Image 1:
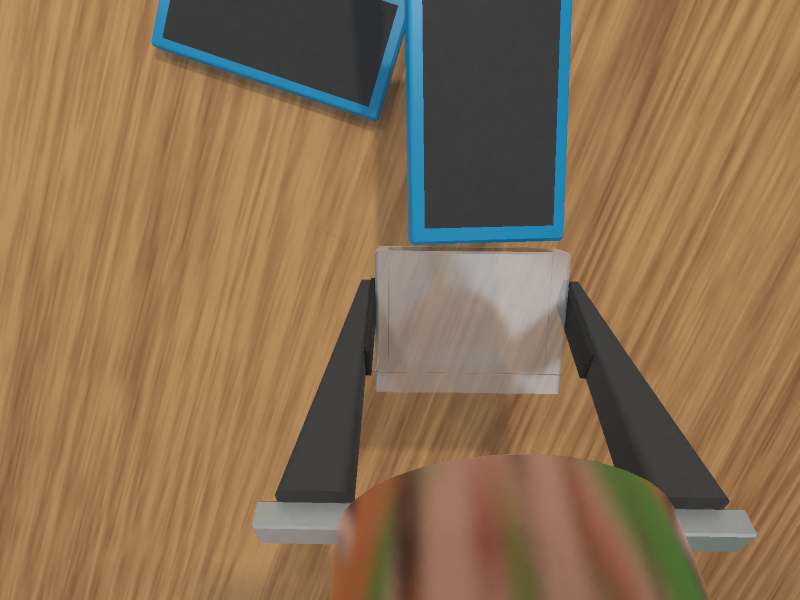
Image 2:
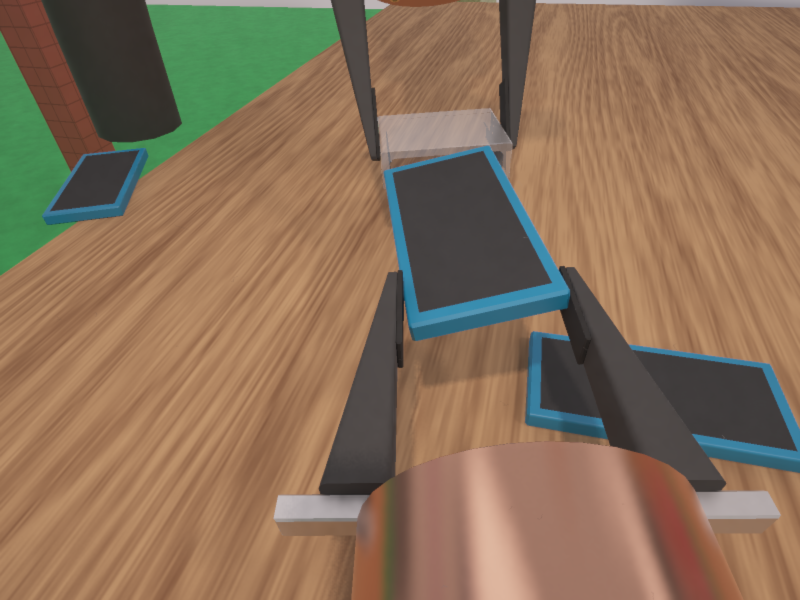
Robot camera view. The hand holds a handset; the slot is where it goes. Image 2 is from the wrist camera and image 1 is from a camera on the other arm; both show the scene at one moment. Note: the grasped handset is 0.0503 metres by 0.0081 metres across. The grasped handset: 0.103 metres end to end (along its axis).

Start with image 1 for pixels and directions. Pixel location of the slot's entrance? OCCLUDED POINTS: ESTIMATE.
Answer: (469, 249)
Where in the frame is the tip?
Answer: (485, 242)
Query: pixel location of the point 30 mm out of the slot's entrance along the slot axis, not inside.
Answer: (472, 155)
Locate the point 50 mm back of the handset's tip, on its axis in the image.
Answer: (487, 78)
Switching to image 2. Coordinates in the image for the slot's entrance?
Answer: (446, 166)
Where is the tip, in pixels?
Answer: (437, 164)
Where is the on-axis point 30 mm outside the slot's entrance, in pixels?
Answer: (456, 197)
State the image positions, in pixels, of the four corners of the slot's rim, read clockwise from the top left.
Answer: (389, 159), (503, 151), (501, 173), (391, 182)
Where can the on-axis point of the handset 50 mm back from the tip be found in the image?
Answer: (457, 223)
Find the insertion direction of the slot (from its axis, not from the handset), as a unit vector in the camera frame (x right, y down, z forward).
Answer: [-0.07, -0.64, 0.76]
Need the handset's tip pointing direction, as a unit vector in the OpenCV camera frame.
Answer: [-0.10, -0.66, 0.74]
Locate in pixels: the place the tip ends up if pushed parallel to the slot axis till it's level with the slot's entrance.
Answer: (436, 162)
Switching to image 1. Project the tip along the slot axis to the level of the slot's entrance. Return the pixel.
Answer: (485, 250)
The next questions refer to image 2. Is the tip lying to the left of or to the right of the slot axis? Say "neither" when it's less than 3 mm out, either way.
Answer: left
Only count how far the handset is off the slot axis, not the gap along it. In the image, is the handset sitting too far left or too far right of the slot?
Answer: Left
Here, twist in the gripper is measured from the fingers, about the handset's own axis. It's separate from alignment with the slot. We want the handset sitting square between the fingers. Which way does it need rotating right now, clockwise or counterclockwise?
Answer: It needs rotating clockwise, by 9°.
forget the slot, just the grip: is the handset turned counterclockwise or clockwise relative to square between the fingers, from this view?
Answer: counterclockwise
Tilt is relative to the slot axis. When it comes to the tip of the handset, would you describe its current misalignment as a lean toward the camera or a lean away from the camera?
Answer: Toward
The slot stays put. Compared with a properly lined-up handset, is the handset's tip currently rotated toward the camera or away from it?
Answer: The tip is rotated 2° toward the camera.
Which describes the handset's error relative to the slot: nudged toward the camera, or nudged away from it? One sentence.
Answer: It's nudged toward the camera.
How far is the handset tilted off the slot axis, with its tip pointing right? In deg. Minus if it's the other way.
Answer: -1
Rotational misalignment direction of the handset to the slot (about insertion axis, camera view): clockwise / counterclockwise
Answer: counterclockwise
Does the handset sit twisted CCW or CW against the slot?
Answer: It sits twisted 9° CCW.
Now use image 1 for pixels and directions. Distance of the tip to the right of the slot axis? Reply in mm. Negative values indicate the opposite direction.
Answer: 5
